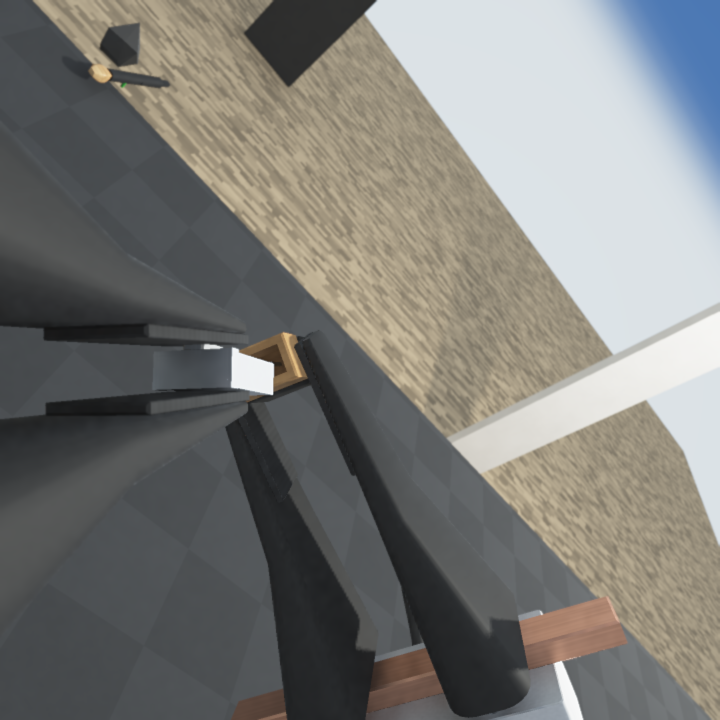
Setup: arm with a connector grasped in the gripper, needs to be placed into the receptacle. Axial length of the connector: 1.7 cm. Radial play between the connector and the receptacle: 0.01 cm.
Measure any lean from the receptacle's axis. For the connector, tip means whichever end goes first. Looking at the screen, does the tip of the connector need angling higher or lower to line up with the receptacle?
Higher
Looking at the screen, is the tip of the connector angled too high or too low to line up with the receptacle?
Too low
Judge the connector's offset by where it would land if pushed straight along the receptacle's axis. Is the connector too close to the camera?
Yes.
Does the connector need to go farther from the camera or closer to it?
Farther from the camera, by 1.6 mm.
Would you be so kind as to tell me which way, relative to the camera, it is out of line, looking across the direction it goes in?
Toward the camera
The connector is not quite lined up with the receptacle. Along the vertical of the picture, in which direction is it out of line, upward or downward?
Downward
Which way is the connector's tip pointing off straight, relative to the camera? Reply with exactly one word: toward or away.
toward
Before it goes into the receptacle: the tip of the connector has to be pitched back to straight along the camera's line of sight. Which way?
Away from the lens
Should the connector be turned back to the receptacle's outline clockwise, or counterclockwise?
counterclockwise
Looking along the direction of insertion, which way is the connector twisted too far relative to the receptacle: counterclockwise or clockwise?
clockwise
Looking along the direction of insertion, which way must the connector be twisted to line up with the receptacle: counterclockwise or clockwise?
counterclockwise
